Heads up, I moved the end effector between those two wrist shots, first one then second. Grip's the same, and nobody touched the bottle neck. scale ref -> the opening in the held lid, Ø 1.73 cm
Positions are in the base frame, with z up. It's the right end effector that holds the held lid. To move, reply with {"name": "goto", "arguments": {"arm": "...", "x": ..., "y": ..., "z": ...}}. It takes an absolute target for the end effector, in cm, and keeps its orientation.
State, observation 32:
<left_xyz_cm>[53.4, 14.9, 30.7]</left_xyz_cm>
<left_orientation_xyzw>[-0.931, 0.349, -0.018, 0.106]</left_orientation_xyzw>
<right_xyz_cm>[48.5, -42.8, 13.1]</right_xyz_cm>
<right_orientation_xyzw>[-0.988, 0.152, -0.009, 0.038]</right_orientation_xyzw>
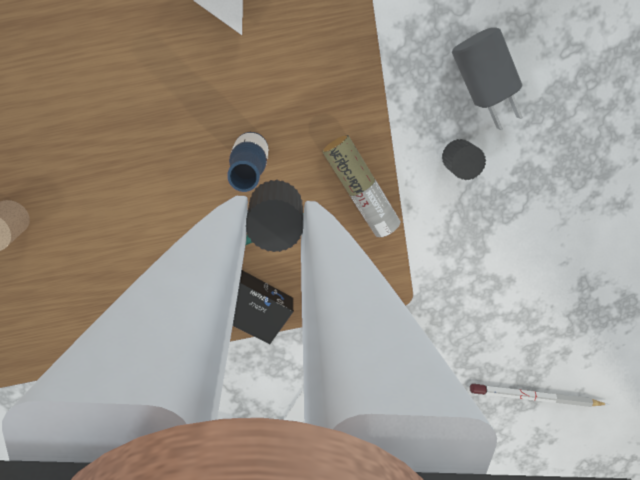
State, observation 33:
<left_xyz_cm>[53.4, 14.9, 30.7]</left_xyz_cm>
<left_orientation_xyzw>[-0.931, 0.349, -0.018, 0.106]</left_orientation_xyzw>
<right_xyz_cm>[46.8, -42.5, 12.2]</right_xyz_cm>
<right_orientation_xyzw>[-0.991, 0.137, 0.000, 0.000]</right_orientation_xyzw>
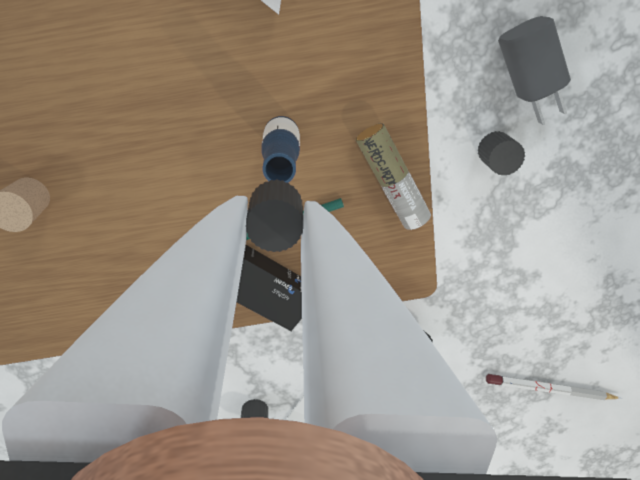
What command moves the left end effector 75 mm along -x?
{"name": "goto", "arguments": {"arm": "left", "x": 45.9, "y": 14.9, "z": 30.7}}
